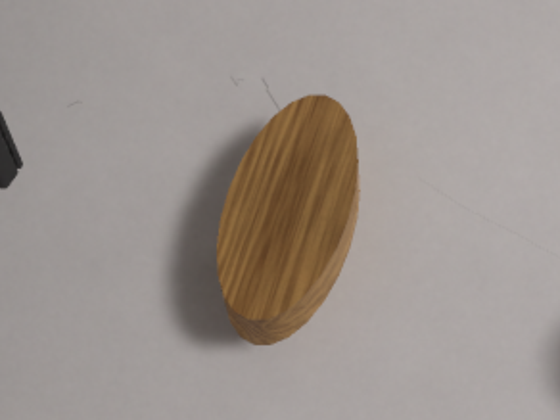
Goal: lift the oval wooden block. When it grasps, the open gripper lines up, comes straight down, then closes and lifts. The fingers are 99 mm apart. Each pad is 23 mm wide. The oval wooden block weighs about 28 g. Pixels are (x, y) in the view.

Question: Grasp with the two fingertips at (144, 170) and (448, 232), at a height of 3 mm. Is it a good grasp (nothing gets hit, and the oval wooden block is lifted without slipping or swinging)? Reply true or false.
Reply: true
